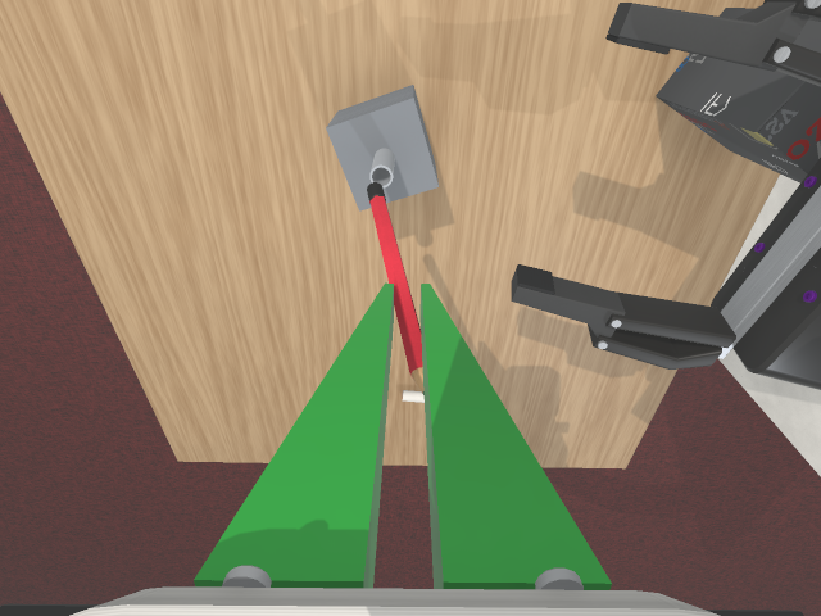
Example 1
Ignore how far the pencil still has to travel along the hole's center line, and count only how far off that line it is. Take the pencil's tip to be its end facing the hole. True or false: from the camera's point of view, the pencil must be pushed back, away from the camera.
False
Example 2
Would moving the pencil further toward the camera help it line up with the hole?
Yes
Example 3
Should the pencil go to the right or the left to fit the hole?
It should go to the right.
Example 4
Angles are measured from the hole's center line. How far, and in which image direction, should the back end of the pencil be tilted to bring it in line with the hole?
14° to the left
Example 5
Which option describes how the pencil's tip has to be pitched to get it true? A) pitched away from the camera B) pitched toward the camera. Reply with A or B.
A
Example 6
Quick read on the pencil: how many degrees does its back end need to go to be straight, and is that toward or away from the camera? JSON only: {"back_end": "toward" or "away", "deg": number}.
{"back_end": "toward", "deg": 11}
